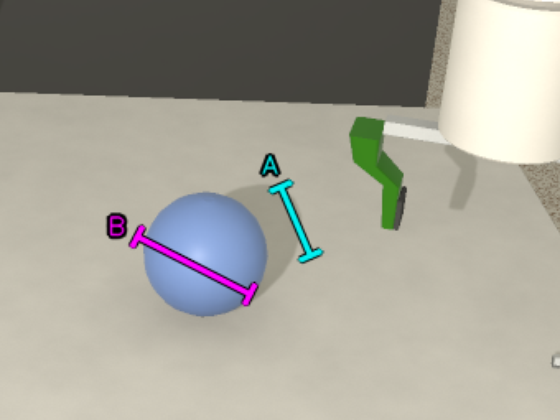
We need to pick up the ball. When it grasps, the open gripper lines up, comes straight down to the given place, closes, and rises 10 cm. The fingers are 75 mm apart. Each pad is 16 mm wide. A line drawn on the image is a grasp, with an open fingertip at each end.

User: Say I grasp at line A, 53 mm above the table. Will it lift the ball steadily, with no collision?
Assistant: No
